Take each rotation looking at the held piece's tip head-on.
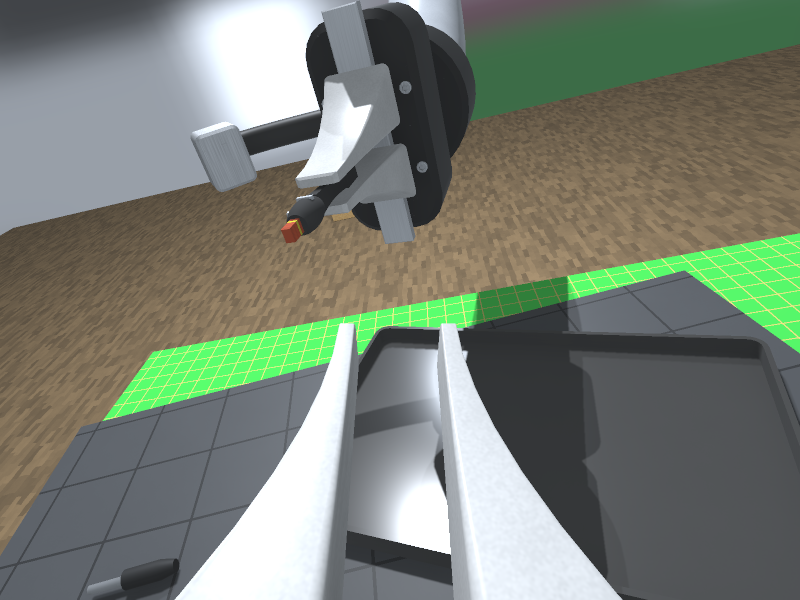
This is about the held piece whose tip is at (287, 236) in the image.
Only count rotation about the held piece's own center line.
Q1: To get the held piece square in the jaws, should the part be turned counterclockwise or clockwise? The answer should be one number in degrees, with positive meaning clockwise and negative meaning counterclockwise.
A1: 1
